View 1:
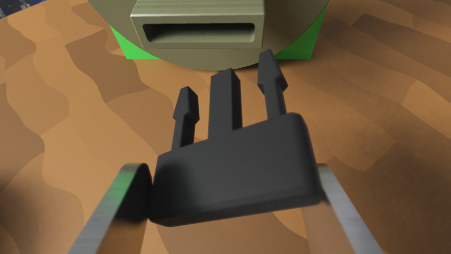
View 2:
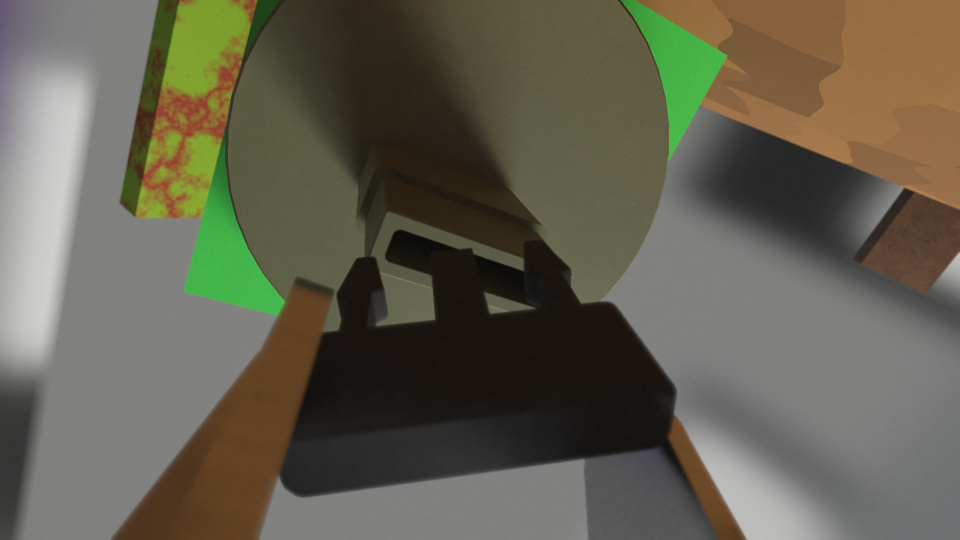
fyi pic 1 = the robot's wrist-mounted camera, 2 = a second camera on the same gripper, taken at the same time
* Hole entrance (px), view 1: (198, 33)
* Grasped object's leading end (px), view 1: (225, 77)
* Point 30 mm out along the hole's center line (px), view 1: (183, 112)
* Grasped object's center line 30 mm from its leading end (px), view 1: (225, 173)
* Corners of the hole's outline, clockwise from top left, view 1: (141, 23), (255, 22), (254, 42), (148, 42)
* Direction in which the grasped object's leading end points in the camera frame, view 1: [0.00, -0.82, 0.58]
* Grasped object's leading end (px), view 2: (452, 264)
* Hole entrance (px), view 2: (473, 271)
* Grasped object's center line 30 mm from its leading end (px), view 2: (472, 385)
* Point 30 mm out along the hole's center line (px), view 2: (513, 362)
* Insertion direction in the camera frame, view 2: [-0.20, -0.42, 0.89]
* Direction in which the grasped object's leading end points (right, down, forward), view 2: [-0.12, -0.43, 0.89]
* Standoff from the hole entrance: 13.6 mm
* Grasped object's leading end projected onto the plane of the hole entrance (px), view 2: (441, 234)
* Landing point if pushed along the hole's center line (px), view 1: (228, 46)

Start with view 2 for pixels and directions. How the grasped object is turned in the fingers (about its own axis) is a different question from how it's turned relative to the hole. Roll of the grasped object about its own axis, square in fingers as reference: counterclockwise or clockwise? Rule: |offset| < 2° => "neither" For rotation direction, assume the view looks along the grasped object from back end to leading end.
Counterclockwise

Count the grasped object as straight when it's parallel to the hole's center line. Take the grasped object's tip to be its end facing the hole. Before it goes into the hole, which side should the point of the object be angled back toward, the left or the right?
It should be angled back toward the left.

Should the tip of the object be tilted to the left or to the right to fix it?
The tip should be tilted to the left.

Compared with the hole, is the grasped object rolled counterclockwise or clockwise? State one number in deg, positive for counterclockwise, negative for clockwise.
27

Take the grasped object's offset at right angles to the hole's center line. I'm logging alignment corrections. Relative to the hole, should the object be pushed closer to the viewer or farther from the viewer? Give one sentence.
It should be pushed farther from the viewer.

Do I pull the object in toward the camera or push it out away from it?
Push it out away from the camera, 9.6 mm.
